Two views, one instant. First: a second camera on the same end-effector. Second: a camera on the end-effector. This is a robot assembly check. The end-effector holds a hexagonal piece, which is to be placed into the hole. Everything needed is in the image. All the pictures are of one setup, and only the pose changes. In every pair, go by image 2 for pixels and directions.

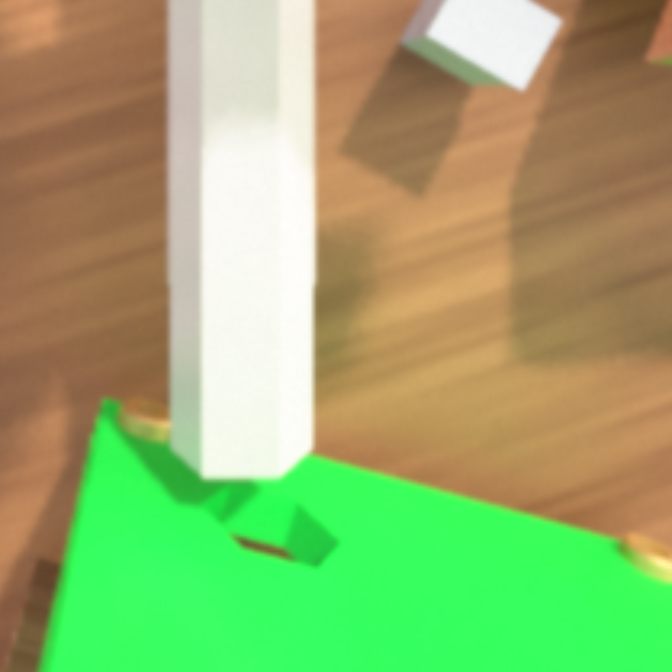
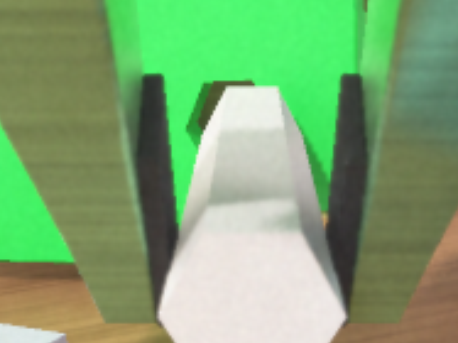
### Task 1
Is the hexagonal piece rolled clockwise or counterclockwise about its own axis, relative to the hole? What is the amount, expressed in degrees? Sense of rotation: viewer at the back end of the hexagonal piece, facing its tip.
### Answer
4.5° clockwise
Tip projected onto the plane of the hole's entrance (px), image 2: (265, 124)

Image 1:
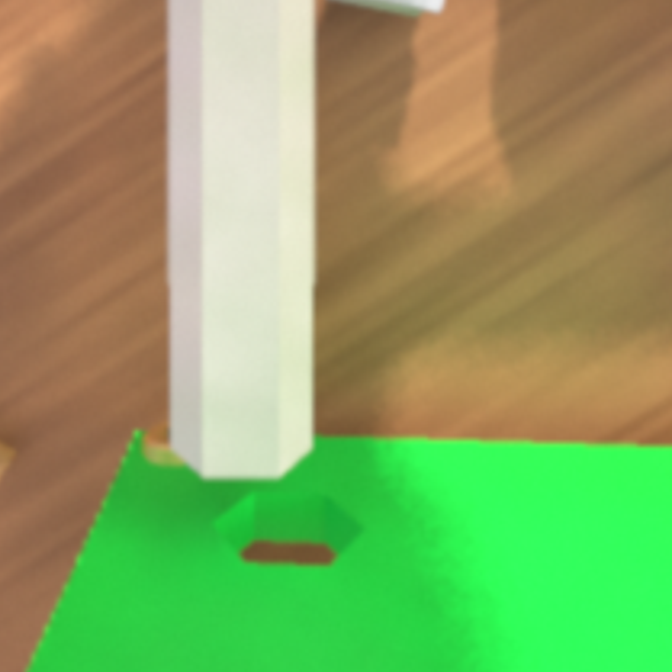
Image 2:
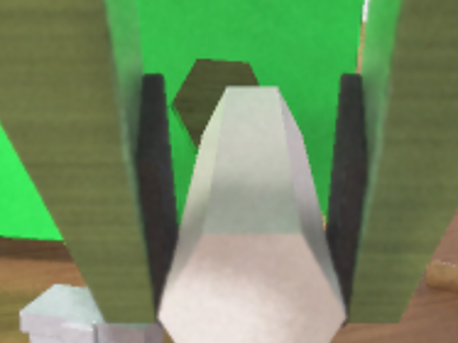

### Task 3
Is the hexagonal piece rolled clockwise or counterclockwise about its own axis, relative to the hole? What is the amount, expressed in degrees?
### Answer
4.1° counterclockwise
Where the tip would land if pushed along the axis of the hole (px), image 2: (252, 126)

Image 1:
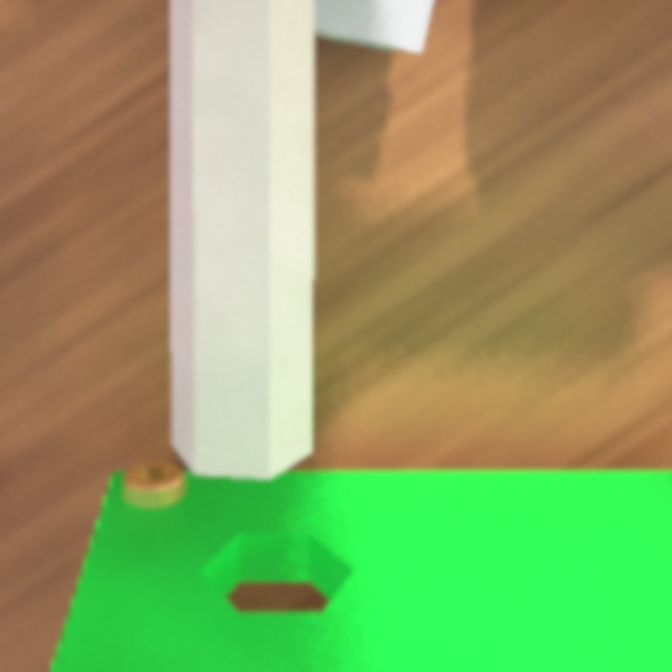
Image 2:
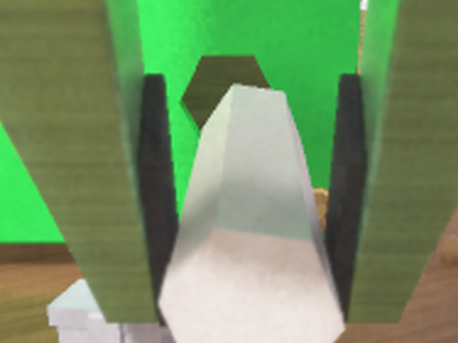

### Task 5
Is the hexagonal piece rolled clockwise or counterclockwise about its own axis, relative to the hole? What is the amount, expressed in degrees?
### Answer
7.8° clockwise
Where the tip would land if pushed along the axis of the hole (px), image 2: (252, 121)
